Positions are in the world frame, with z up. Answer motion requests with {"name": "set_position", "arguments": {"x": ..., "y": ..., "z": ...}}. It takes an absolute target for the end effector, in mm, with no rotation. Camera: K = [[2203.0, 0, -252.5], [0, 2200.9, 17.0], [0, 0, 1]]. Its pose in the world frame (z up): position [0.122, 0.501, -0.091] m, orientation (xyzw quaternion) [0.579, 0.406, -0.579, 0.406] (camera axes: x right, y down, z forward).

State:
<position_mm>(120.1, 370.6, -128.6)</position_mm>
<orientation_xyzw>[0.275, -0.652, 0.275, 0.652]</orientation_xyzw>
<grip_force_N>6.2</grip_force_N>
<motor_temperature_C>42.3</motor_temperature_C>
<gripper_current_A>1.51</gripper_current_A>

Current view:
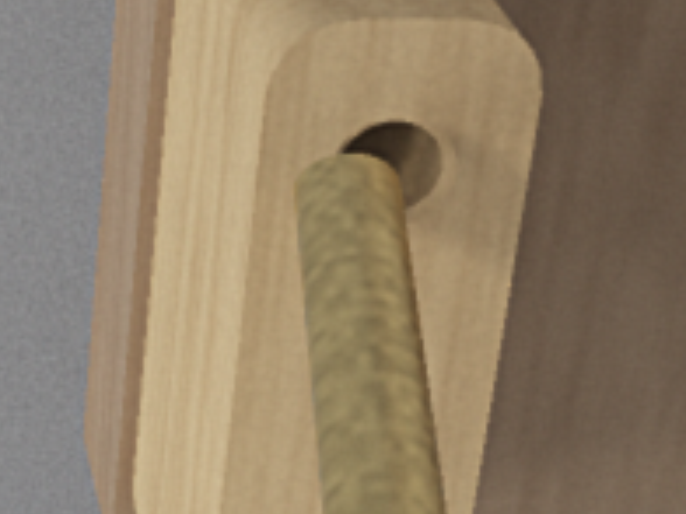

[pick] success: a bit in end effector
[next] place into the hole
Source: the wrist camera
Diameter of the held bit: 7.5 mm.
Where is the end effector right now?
(120.1, 370.6, -128.6)
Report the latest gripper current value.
1.51 A
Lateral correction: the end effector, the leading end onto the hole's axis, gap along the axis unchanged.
{"name": "set_position", "arguments": {"x": 121.0, "y": 369.8, "z": -133.1}}
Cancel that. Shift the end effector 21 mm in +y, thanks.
{"name": "set_position", "arguments": {"x": 120.1, "y": 391.6, "z": -128.6}}
